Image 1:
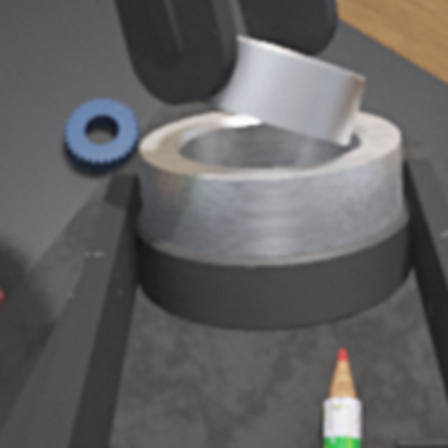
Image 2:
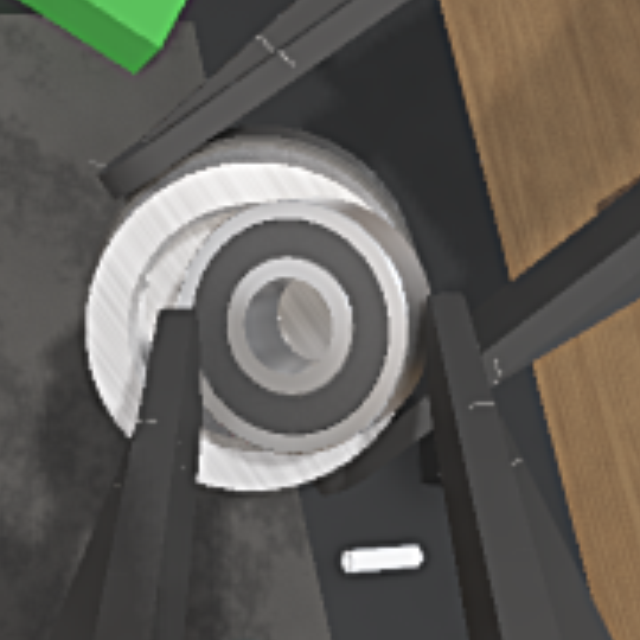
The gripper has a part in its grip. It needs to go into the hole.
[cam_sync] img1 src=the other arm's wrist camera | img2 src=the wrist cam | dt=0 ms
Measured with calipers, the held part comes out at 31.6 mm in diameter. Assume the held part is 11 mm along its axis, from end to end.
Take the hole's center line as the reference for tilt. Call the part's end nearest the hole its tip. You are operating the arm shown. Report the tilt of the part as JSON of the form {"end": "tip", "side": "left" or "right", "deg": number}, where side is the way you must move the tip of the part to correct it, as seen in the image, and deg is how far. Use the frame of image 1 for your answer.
{"end": "tip", "side": "right", "deg": 20}

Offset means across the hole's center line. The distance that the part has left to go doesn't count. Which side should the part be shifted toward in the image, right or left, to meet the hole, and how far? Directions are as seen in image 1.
Right, 2.2 mm

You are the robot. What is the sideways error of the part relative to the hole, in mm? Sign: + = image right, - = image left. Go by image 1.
-2.2 mm

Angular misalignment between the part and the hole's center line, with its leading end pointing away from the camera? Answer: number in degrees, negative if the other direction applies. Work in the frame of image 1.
-13

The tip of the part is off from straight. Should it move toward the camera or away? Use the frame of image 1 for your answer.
away

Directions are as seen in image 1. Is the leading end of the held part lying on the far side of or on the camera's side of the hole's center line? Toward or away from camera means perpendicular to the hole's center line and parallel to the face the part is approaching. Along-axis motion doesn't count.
camera's side

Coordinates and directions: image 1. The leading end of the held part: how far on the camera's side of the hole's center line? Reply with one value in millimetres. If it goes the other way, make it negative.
9.3
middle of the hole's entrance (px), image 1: [270, 138]
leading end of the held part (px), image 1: [257, 117]
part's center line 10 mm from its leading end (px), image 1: [274, 60]
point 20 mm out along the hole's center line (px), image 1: [266, 27]
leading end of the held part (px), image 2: [319, 315]
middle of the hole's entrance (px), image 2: [254, 327]
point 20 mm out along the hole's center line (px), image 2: [249, 375]
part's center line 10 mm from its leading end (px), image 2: [291, 324]
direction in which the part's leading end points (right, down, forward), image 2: [0.32, 0.10, 0.94]
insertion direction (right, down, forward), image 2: [-0.05, -0.07, 1.00]
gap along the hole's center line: 6.4 mm
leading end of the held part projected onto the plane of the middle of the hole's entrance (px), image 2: [319, 302]
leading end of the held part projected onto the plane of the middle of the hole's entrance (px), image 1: [258, 154]
